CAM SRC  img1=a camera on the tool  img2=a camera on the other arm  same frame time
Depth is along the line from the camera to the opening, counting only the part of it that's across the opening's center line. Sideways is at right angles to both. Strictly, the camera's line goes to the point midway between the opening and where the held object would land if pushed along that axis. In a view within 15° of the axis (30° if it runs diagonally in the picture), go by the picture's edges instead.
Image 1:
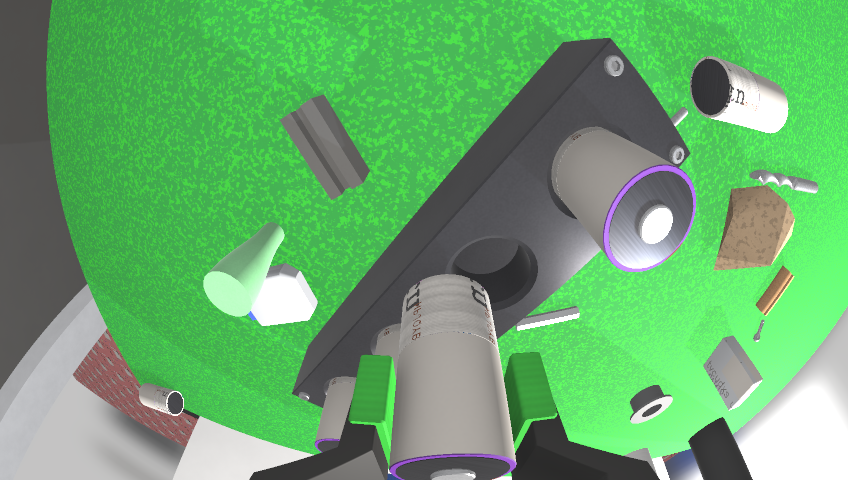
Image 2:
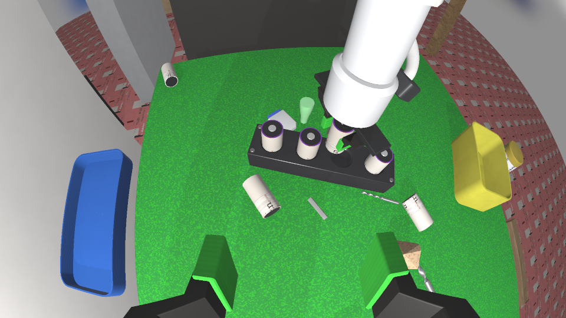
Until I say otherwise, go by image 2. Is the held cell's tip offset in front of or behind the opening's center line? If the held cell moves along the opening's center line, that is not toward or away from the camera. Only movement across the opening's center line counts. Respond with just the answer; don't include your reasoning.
behind

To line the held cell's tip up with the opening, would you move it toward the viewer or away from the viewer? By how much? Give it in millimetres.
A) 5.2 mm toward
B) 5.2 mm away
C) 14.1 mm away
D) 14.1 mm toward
A

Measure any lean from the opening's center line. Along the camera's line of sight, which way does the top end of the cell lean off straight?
Toward the camera

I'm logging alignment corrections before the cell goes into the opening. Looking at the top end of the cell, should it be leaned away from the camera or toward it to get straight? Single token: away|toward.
away

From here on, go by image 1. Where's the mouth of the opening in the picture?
[492, 276]

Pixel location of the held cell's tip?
[446, 306]

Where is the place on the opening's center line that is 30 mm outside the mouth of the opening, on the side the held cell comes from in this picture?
[509, 348]

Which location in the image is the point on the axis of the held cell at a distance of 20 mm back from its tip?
[448, 361]

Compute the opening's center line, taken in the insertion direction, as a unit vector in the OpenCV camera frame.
[0.02, -0.51, 0.86]

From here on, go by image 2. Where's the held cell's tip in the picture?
[335, 144]

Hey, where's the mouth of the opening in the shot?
[341, 156]

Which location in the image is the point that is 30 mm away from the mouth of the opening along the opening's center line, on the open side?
[348, 145]

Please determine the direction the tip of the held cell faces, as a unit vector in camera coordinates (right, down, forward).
[0.01, 0.43, 0.90]

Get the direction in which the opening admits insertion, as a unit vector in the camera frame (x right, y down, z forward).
[-0.04, 0.45, 0.89]

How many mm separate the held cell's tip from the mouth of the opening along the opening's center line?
9.8 mm

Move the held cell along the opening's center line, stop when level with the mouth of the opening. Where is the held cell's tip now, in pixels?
[333, 148]

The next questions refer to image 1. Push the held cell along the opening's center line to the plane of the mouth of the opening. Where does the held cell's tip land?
[445, 286]

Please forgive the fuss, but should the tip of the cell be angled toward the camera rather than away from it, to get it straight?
No
